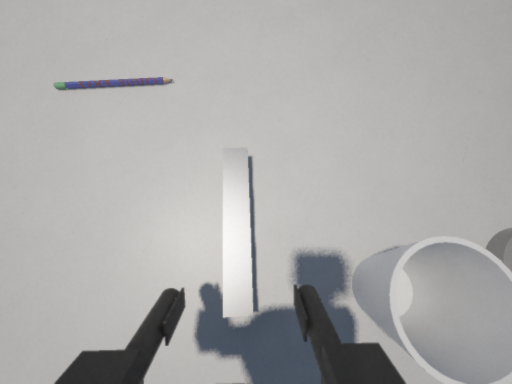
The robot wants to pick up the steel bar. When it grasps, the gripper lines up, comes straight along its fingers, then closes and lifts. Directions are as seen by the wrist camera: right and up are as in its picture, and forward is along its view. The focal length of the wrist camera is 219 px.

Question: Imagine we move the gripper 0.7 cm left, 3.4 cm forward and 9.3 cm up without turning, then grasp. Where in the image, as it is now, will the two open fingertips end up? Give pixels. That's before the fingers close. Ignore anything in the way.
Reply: (190, 161) and (277, 160)

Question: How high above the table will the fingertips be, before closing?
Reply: 4.6 cm

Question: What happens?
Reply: The fingers miss it, and close on air.

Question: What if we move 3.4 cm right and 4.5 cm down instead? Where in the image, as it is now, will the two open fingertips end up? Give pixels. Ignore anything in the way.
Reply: (237, 366) and (345, 363)

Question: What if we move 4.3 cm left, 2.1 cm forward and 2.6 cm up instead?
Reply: (136, 248) and (231, 246)

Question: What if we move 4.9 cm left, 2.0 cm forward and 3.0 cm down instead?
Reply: (128, 324) and (223, 321)

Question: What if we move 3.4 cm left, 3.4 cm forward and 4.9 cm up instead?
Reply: (157, 215) and (244, 213)
